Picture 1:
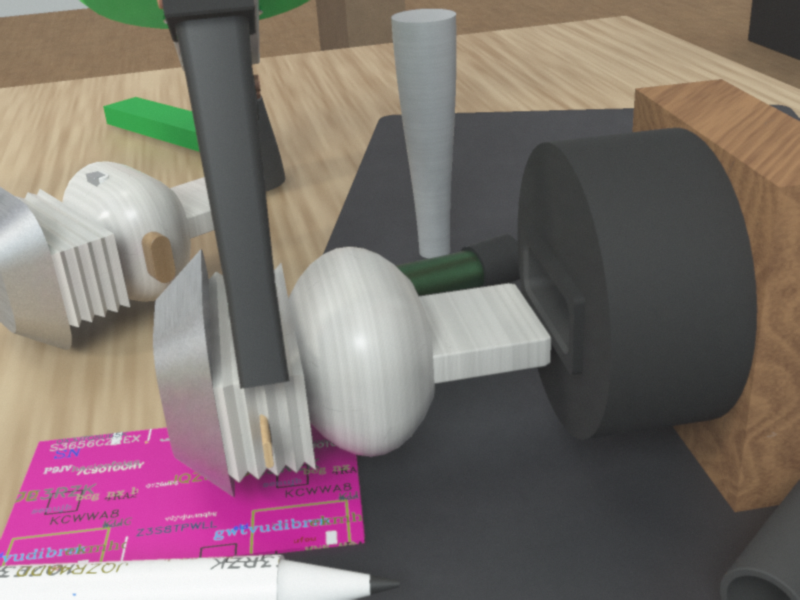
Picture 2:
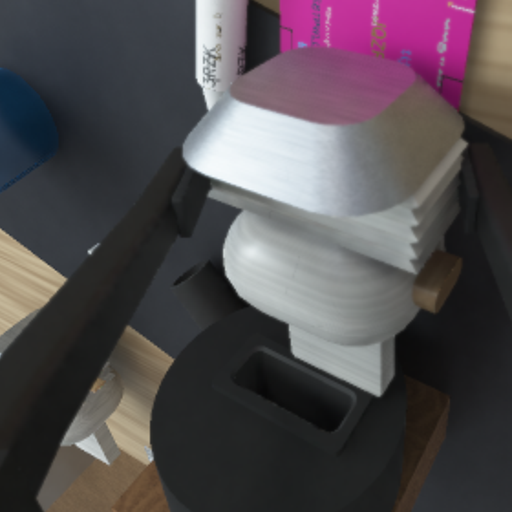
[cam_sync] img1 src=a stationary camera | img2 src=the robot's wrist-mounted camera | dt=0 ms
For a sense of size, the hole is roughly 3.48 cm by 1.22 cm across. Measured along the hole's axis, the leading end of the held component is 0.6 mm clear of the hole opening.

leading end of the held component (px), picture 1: (531, 322)
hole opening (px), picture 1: (544, 295)
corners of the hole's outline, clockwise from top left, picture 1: (524, 243), (568, 307), (567, 353), (524, 286)
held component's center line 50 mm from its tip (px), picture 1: (338, 351)
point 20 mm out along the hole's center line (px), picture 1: (464, 306)
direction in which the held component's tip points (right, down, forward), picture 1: [0.98, -0.14, 0.14]
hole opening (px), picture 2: (292, 386)
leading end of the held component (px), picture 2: (342, 366)
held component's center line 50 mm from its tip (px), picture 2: (334, 234)
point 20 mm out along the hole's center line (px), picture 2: (288, 339)
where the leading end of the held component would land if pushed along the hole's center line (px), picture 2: (342, 367)
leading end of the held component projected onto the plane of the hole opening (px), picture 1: (533, 321)
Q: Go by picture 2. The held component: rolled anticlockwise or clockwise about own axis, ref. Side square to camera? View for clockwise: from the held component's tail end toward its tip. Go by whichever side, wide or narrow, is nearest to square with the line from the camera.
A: clockwise
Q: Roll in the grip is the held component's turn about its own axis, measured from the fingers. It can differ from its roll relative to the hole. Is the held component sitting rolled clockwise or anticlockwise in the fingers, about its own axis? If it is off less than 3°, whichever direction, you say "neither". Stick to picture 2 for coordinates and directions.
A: clockwise
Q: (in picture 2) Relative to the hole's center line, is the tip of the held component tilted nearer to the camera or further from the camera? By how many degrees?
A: nearer, 1°
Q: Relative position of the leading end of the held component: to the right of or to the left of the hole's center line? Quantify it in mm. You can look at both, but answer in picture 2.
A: right, 14 mm
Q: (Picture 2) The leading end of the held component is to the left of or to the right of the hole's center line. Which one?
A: right
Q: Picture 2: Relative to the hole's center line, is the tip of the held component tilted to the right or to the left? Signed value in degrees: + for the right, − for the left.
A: +2
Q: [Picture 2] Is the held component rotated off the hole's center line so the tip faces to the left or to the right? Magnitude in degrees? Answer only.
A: right, 2°
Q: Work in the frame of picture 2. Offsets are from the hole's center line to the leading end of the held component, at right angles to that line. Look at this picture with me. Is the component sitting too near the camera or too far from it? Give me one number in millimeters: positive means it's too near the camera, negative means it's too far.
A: -5 mm
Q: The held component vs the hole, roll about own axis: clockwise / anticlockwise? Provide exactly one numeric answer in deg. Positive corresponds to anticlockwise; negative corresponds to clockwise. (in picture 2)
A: 0
